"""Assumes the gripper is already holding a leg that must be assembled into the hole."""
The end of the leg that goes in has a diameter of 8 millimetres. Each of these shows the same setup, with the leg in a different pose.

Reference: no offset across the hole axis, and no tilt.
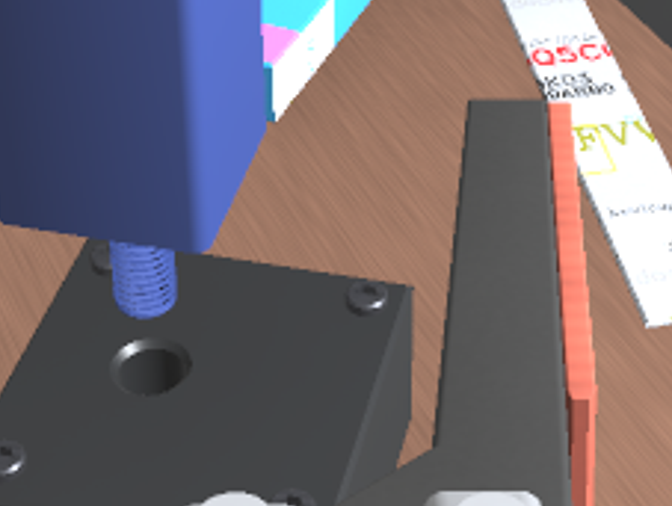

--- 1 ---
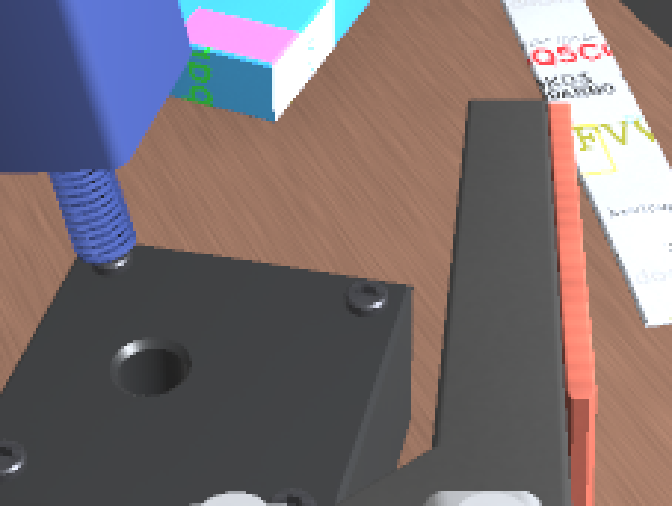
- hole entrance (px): (151,366)
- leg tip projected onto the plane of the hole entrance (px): (116,364)
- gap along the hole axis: 20.2 mm

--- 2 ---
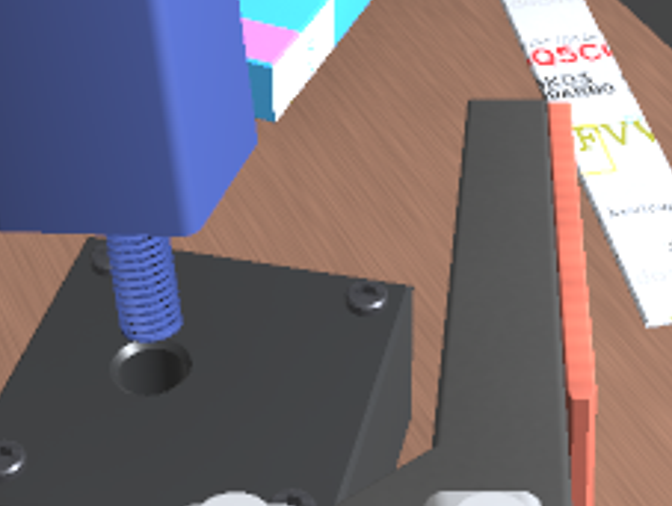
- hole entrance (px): (151,366)
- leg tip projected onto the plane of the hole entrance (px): (155,379)
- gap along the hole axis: 9.1 mm

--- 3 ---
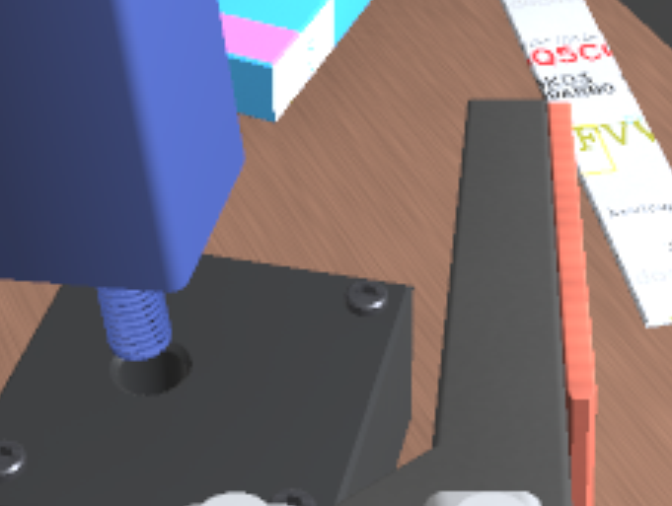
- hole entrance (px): (151,366)
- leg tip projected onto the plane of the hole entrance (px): (145,394)
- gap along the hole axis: 9.2 mm

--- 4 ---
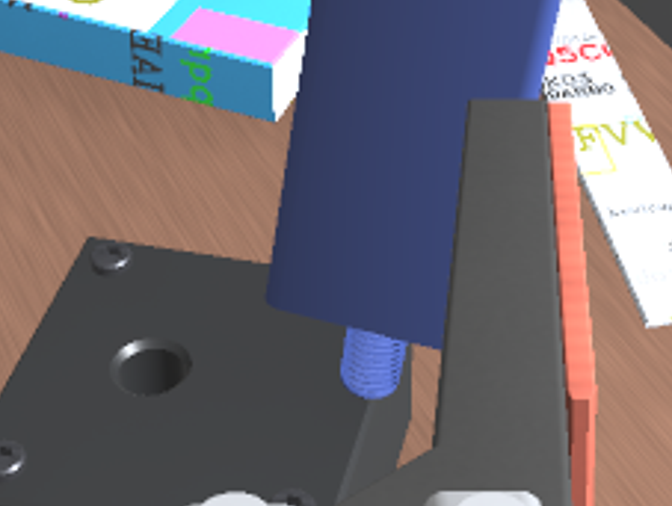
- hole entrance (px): (151,366)
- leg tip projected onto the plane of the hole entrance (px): (369,388)
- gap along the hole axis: 1.8 mm
